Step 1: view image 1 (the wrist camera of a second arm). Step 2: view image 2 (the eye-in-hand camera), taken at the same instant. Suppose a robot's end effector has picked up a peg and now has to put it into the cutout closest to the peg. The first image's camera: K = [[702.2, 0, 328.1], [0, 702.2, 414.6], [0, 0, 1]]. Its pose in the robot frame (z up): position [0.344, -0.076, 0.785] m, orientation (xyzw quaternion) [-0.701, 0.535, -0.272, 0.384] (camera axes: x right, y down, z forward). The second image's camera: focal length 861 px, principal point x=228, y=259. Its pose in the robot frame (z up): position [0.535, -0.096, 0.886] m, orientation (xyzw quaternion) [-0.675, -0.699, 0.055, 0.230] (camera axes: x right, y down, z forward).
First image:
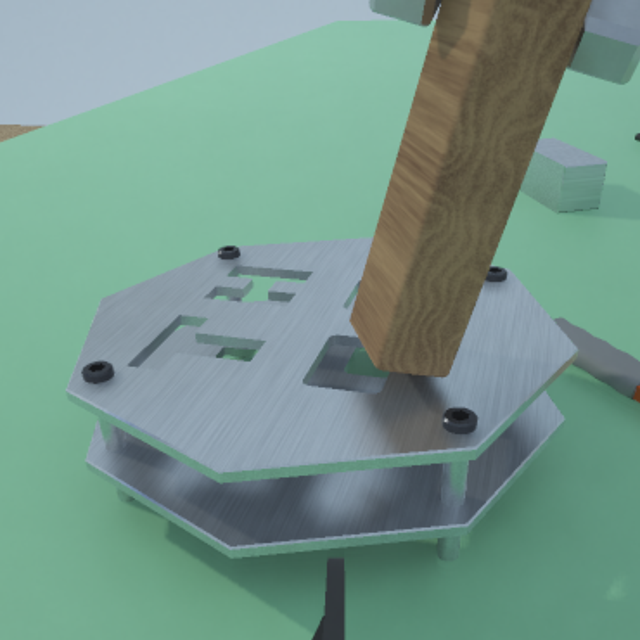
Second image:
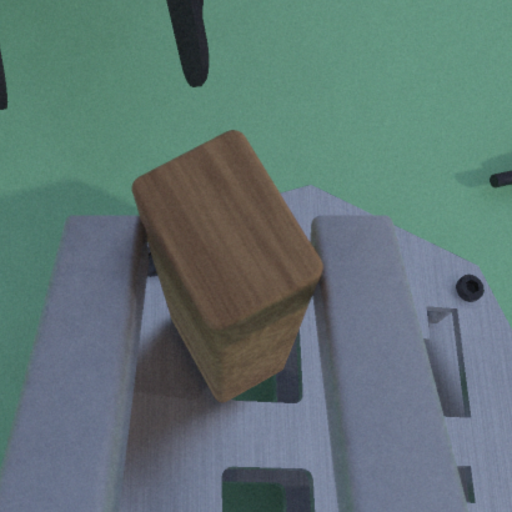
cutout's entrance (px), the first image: x=353, y=362
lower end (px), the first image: x=396, y=348
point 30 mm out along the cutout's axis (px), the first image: x=352, y=232
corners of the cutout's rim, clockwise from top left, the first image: x=330, y=334, x=402, y=341, x=380, y=394, x=299, y=384
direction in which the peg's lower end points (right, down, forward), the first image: [-0.25, 0.83, 0.50]
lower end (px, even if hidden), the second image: x=227, y=339
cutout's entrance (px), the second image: x=263, y=349
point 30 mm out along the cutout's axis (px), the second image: x=307, y=304
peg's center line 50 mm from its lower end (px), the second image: x=226, y=282
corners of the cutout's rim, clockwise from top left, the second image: x=225, y=296, x=298, y=302, x=303, y=403, x=226, y=400
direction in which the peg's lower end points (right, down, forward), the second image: [0.00, 0.28, 0.96]
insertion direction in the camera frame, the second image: [-0.25, 0.39, 0.89]
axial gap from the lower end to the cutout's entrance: 0.0048 m
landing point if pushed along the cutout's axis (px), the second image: x=221, y=346
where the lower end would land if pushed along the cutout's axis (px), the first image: x=395, y=367

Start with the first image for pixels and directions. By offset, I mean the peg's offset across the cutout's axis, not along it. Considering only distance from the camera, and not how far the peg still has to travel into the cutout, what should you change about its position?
Move it farther from the camera

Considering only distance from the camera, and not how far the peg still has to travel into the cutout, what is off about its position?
It is too close to the camera

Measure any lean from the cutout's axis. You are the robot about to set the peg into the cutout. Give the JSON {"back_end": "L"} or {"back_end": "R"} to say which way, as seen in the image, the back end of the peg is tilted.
{"back_end": "R"}

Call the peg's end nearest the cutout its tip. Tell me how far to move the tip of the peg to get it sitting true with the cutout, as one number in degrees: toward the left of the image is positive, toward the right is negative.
-15.6°

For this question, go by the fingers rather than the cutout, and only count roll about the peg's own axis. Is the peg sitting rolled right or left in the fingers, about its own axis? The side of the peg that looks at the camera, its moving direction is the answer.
right

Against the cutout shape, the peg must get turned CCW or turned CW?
CW

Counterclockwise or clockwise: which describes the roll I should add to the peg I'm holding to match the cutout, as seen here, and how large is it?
Clockwise, 29.2°.

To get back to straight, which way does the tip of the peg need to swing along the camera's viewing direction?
Away from the camera

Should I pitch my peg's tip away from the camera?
Yes.

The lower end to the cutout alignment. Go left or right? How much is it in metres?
left, 0.0095 m
